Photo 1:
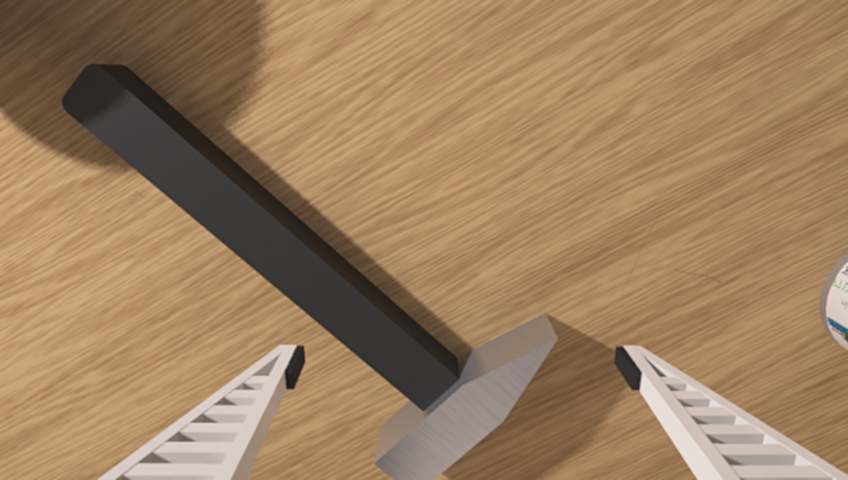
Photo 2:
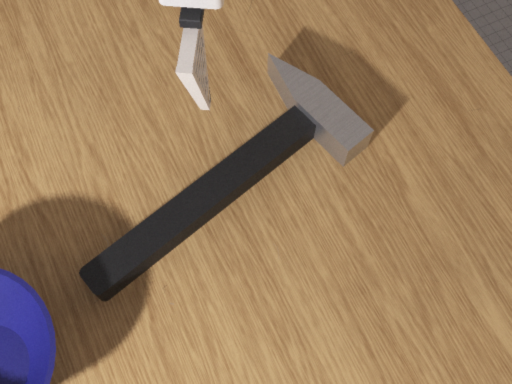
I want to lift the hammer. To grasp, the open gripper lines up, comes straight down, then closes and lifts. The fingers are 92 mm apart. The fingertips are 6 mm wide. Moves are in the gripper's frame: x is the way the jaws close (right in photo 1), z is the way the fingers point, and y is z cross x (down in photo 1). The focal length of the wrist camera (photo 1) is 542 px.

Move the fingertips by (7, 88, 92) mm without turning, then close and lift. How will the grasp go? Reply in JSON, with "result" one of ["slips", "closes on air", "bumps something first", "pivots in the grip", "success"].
{"result": "pivots in the grip"}
